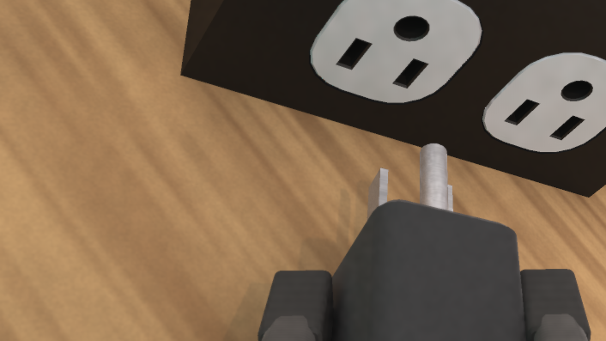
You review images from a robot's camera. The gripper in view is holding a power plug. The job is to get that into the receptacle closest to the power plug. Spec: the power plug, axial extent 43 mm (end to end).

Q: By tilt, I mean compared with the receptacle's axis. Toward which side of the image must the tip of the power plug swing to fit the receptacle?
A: Left
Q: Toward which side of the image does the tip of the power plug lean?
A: Right
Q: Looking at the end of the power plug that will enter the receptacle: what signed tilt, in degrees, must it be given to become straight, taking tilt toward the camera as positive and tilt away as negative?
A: 4°
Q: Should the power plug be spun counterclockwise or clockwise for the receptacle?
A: Clockwise
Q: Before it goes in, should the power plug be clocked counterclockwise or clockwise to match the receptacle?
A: clockwise
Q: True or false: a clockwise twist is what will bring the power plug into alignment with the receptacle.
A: True
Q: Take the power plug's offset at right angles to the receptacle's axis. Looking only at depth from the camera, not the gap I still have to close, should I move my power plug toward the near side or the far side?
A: Toward the near side.
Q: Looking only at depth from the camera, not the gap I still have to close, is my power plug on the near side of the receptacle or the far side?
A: It's on the far side.
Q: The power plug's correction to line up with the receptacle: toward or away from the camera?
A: Toward
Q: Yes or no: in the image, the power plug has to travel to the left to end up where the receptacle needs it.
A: Yes
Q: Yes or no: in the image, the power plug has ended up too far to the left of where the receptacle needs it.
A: No
